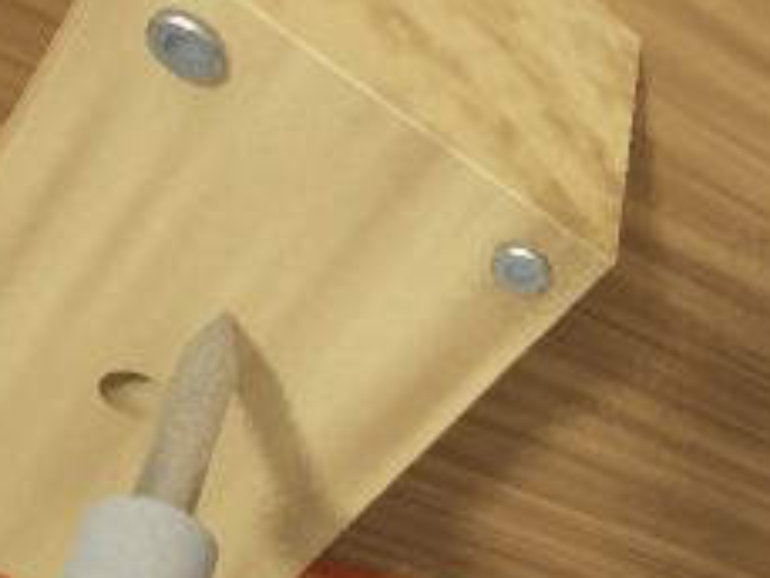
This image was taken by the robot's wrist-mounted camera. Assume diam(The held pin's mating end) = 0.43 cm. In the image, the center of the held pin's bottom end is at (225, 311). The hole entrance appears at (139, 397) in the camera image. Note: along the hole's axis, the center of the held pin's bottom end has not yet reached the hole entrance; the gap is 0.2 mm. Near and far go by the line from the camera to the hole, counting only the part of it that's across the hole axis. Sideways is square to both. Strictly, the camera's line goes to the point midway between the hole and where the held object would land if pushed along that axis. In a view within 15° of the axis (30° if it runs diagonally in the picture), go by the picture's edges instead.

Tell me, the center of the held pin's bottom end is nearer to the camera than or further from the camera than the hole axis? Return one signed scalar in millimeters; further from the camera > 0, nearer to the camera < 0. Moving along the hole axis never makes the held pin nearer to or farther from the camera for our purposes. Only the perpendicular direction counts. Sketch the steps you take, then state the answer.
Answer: Tip at (225, 311), hole at (139, 397)
Gap along the axis ≈ 0.2 mm
Pushed straight in, it lands at (226, 310)
Its miss has a component of 113.2 px nearer to the camera
Scale that way ≈ 7.67 px/mm
Offset = 113.2 / 7.67 = 14.8 mm
Answer: -14.8
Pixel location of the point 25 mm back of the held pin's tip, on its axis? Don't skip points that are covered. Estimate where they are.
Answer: (153, 533)
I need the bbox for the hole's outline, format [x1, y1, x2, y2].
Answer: [98, 371, 179, 423]
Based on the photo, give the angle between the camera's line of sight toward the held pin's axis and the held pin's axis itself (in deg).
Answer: 45°
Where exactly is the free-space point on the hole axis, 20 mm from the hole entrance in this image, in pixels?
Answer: (78, 567)
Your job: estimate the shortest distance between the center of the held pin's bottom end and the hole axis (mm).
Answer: 15.2 mm
